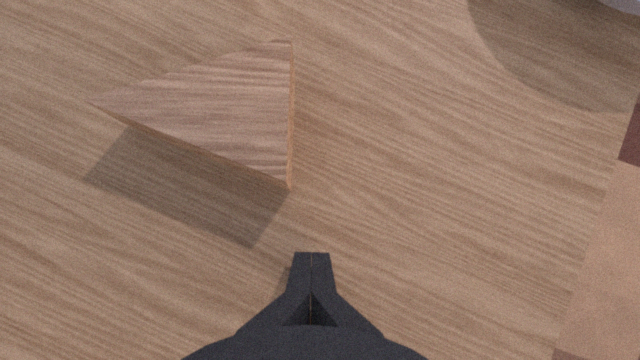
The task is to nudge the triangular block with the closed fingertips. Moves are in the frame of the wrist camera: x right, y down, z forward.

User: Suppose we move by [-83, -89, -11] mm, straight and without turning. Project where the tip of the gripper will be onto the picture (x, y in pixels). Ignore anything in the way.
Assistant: [111, 64]

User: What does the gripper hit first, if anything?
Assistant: The triangular block

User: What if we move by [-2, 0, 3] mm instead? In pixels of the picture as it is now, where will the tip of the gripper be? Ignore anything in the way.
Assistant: [308, 269]

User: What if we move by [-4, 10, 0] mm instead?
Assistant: [302, 294]
